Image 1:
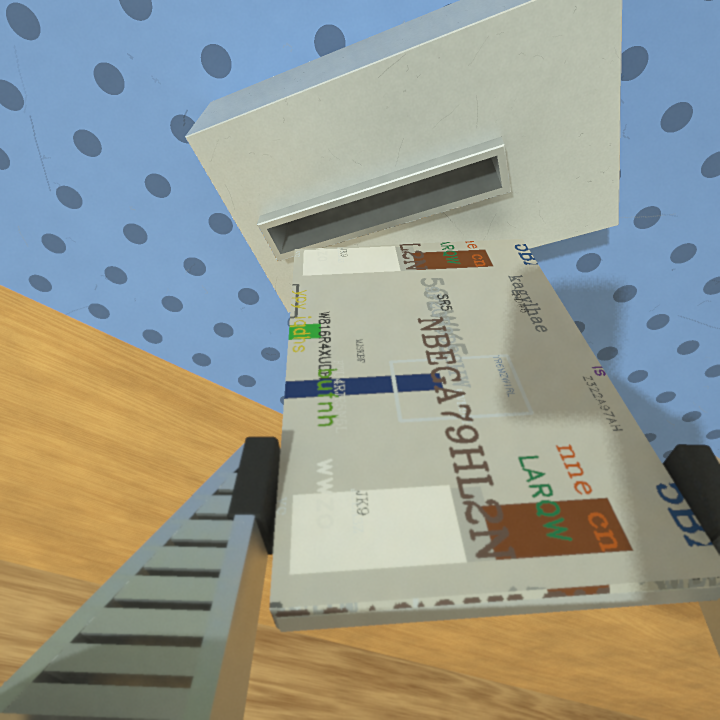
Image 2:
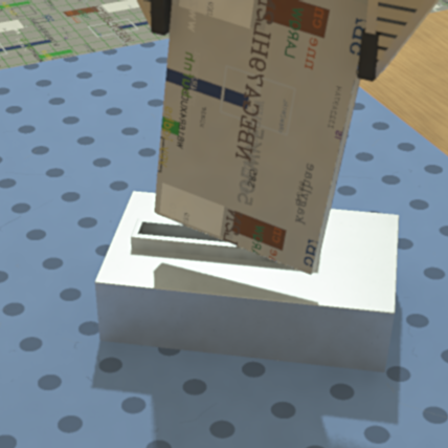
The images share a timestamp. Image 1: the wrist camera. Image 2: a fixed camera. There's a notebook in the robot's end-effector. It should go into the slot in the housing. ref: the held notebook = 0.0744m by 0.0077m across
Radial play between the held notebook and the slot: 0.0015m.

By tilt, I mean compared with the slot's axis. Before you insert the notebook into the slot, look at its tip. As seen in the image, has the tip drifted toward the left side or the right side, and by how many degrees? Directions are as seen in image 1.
The left side, 6 degrees
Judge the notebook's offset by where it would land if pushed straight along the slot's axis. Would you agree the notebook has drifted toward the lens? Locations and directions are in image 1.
No
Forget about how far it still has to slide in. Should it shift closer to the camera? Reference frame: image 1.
Yes
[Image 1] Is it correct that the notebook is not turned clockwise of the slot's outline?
No
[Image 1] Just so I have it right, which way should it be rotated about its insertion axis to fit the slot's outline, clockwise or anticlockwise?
Anticlockwise
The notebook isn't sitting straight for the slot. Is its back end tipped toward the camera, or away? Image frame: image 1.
Toward
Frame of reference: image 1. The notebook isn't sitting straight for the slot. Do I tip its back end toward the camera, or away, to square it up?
Away
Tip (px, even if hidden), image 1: (408, 252)
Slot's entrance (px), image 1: (379, 209)
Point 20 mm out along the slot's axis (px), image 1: (379, 242)
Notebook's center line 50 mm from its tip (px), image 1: (434, 352)
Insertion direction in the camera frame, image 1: [0.03, -0.71, 0.71]
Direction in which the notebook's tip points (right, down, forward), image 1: [-0.06, -0.67, 0.74]
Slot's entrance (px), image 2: (225, 235)
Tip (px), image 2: (233, 240)
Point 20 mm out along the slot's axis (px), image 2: (226, 196)
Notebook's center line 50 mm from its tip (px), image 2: (250, 133)
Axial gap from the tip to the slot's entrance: 7.4 mm
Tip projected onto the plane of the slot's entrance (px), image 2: (233, 255)
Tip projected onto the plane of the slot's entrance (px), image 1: (407, 240)
